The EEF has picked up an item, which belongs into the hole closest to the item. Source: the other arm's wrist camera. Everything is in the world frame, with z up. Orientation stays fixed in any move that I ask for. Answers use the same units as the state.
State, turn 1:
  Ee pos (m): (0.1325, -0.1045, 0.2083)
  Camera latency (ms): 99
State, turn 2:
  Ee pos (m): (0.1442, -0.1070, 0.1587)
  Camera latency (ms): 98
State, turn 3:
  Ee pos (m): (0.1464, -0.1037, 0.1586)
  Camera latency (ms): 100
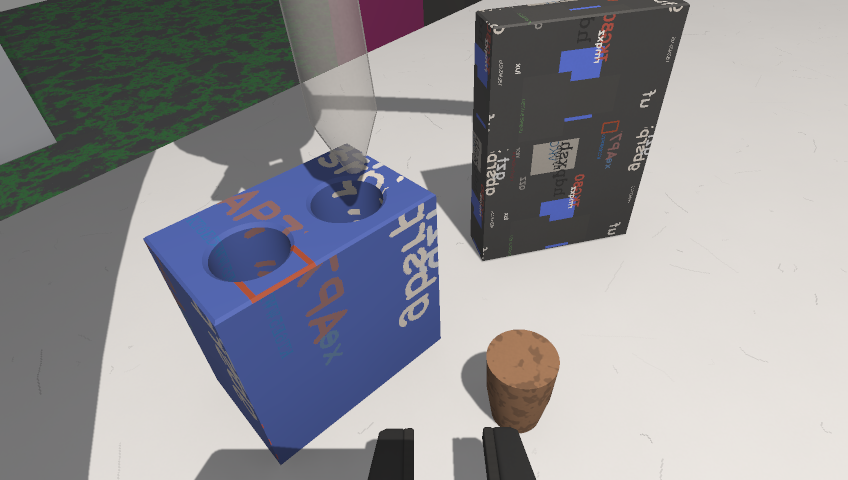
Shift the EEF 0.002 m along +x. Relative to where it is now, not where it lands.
(0.0020, 0.0000, 0.0000)
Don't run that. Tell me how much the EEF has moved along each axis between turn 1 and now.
(0.0139, 0.0008, -0.0497)
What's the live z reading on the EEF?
0.1586
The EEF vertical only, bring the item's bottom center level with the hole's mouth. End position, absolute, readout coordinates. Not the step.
(0.1464, -0.1037, 0.1514)
